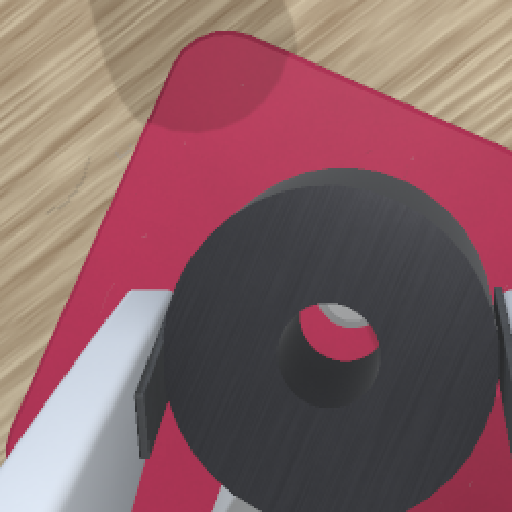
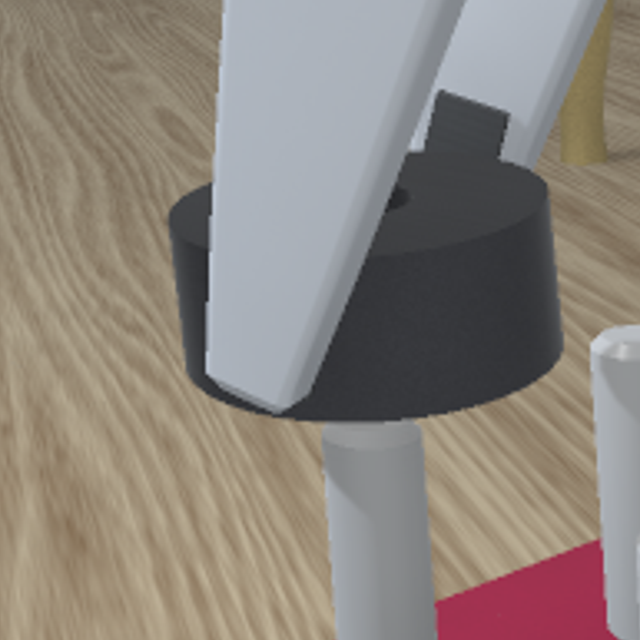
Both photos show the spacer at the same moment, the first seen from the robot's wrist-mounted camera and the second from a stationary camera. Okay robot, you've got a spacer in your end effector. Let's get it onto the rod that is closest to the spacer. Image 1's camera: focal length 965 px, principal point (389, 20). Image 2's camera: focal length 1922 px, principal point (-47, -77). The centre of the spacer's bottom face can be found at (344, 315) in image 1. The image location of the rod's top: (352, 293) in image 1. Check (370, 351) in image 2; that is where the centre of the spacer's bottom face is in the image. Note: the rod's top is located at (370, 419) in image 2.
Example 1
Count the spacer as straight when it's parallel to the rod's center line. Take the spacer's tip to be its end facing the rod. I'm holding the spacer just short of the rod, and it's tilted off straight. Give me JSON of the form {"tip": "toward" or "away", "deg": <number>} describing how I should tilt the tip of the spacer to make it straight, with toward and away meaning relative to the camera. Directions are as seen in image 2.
{"tip": "toward", "deg": 3.2}

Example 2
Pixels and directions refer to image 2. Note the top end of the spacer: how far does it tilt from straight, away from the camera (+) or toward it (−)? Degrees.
-3.2°

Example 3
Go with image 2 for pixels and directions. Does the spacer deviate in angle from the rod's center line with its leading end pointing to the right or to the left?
Right

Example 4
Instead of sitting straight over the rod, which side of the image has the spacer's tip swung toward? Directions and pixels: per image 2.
Right

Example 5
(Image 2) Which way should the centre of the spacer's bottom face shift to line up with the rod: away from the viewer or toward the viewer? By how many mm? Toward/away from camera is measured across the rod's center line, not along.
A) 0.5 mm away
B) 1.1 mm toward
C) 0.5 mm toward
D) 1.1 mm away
D

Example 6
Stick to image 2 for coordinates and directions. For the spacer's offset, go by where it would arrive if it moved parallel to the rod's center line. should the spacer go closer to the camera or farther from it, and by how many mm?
farther from the camera, 1.1 mm

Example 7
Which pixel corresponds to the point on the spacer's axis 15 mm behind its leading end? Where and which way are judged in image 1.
(331, 348)

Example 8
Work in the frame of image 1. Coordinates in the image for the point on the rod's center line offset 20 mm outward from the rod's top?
(346, 333)

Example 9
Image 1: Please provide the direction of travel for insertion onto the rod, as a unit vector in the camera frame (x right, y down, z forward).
[0.00, 0.01, 1.00]

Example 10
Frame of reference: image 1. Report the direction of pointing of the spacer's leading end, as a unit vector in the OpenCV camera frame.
[0.07, 0.02, 1.00]

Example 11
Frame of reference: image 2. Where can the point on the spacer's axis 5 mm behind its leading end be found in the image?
(366, 309)

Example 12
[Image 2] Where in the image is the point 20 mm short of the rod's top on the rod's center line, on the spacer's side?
(358, 250)

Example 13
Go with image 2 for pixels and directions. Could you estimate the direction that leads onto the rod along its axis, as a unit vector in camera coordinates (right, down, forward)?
[0.09, 0.99, 0.07]

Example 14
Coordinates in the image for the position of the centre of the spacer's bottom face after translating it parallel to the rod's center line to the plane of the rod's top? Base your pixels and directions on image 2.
(375, 422)

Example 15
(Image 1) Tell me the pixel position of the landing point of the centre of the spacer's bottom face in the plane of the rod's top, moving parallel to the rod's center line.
(347, 299)

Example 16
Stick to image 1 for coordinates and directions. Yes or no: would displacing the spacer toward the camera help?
Yes
